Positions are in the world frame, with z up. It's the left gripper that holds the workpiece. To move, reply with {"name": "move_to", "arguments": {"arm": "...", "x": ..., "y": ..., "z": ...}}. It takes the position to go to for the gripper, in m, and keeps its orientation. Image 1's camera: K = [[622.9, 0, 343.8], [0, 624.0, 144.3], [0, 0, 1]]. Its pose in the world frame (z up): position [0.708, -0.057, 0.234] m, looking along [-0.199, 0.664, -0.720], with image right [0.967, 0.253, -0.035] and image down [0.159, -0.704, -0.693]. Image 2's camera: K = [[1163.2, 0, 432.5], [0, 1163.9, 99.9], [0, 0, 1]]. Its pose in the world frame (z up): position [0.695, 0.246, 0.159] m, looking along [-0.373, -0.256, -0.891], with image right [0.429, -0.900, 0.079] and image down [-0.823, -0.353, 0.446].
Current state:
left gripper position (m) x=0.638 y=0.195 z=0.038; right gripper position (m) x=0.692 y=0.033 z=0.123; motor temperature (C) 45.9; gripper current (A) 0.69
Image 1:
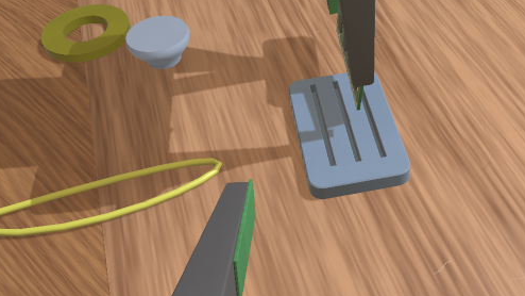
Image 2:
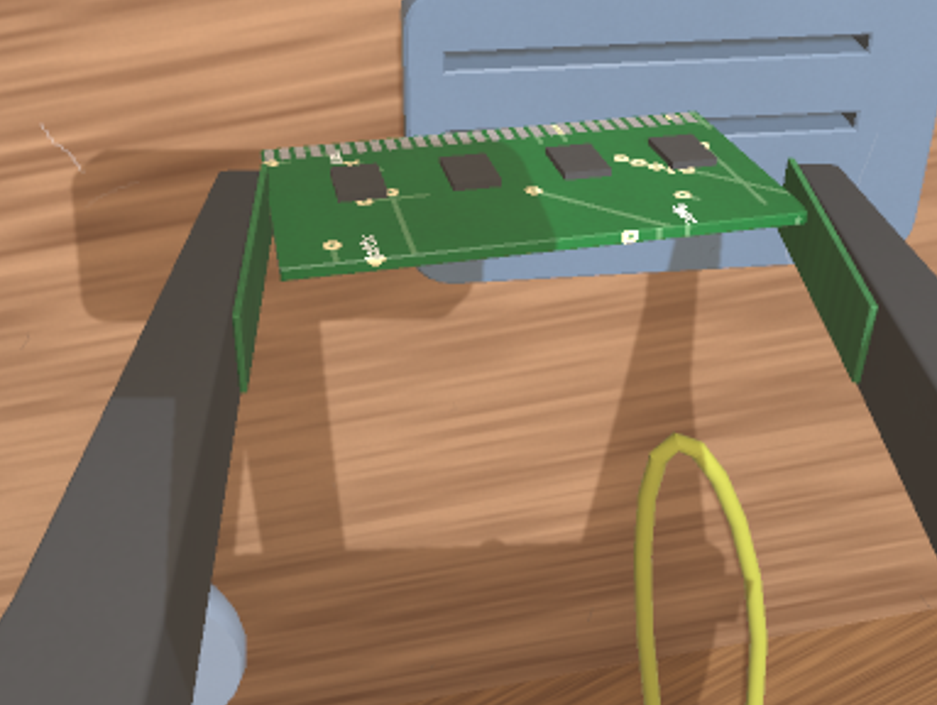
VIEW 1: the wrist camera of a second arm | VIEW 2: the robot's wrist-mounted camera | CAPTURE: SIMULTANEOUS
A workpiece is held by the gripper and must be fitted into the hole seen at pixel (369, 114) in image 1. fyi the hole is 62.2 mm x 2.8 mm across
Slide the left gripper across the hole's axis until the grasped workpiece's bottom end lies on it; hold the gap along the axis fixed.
{"name": "move_to", "arguments": {"arm": "left", "x": 0.655, "y": 0.174, "z": 0.038}}
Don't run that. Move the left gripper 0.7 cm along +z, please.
{"name": "move_to", "arguments": {"arm": "left", "x": 0.638, "y": 0.195, "z": 0.045}}
